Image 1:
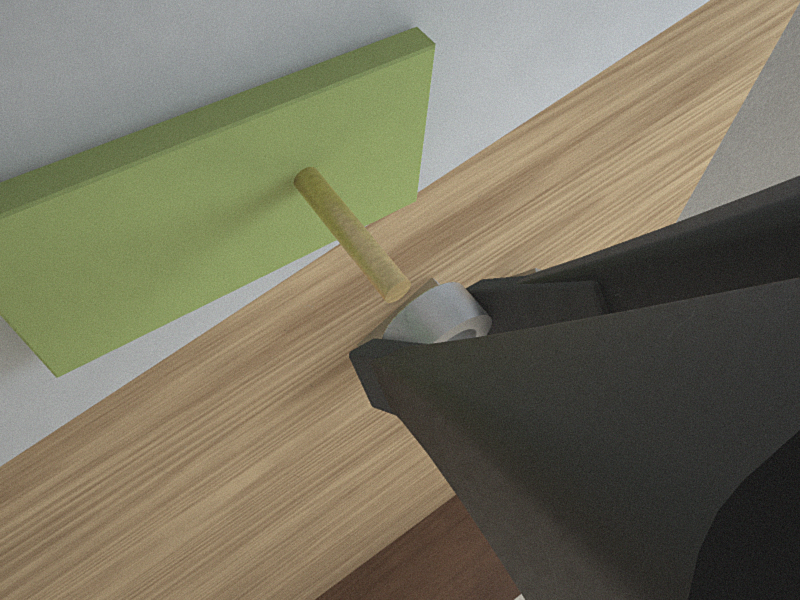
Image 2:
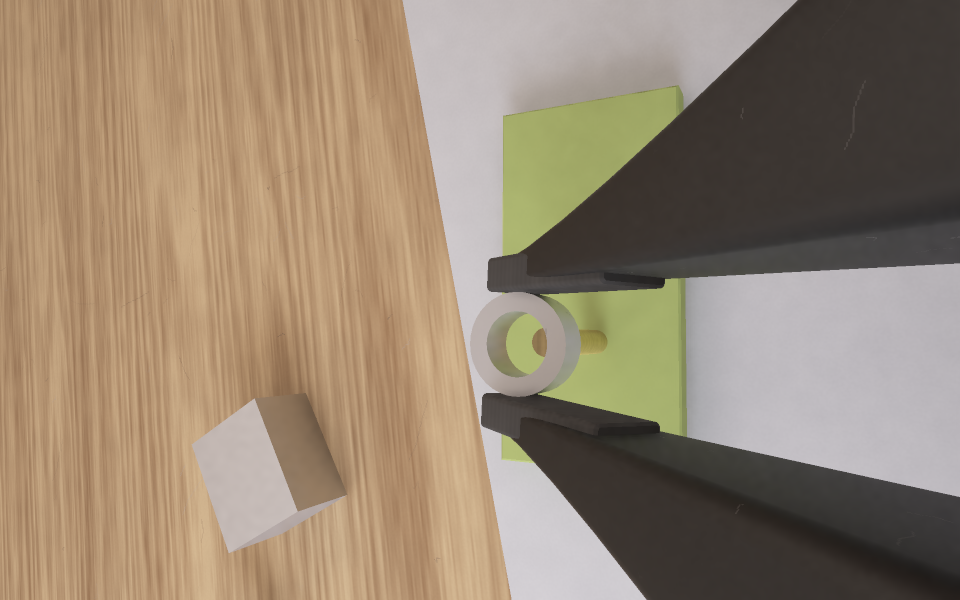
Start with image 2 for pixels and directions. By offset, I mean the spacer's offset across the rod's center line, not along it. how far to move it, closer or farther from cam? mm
farther, 0.7 mm
